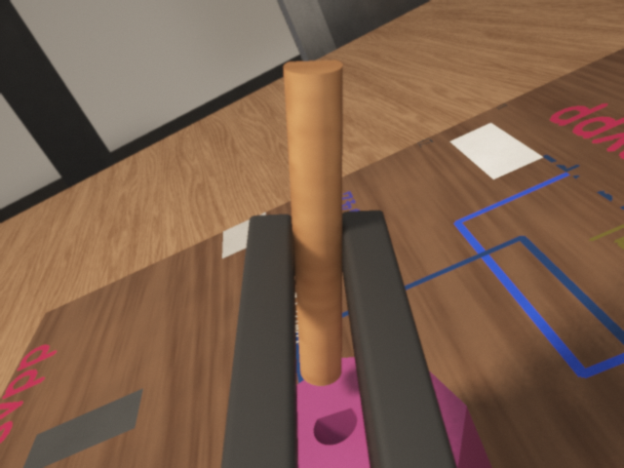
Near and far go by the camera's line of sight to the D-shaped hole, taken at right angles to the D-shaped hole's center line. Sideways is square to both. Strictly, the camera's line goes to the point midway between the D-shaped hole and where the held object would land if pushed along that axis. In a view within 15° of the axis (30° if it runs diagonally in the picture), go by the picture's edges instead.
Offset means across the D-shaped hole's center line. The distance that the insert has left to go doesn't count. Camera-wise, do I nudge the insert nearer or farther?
nearer
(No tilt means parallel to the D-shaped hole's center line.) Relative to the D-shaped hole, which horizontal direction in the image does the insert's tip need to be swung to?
Right
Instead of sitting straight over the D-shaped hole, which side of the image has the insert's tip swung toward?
Left
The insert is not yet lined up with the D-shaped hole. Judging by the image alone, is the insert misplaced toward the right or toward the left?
Toward the right
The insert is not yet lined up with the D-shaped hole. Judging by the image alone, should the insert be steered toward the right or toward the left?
Toward the left
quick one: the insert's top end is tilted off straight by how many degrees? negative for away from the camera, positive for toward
+11°
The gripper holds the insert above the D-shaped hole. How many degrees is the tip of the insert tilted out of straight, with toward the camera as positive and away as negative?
-11°
